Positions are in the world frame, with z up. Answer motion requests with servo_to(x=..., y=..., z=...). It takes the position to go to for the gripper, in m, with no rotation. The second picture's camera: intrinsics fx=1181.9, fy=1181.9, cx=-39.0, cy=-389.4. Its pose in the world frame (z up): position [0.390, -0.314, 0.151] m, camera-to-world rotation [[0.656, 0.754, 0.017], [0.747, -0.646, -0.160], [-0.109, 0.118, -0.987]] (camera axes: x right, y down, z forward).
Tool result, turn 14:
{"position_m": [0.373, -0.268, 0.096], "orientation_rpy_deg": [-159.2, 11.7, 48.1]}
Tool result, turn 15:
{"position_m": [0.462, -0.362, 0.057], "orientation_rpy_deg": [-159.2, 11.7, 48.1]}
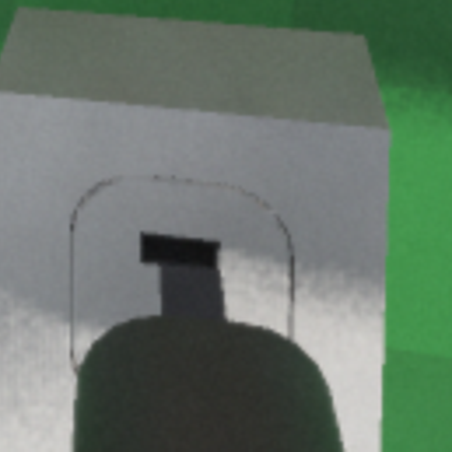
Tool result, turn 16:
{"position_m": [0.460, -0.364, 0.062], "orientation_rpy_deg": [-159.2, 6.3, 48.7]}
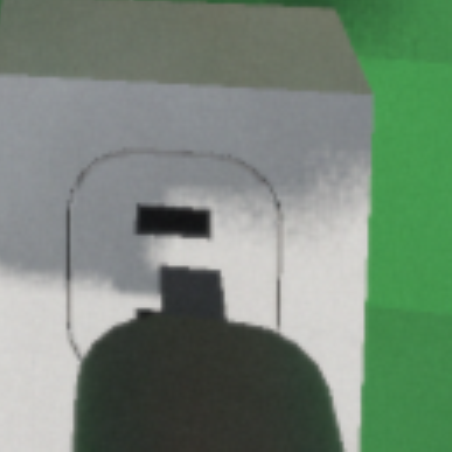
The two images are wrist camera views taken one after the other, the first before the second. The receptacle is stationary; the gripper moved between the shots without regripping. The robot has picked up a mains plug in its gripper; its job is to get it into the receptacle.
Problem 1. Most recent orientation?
[-159.2, 6.3, 48.7]

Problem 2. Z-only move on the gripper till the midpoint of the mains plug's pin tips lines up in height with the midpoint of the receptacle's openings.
servo_to(x=0.460, y=-0.364, z=0.053)

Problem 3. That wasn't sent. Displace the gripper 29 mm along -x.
servo_to(x=0.431, y=-0.364, z=0.062)

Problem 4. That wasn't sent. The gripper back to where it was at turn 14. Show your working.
Now at [0.460, -0.364, 0.062]
Move by [-0.087, 0.096, 0.034]
x: 0.460 - 0.087 = 0.373
y: -0.364 + 0.096 = -0.268
z: 0.062 + 0.034 = 0.096
Answer: servo_to(x=0.373, y=-0.268, z=0.096)
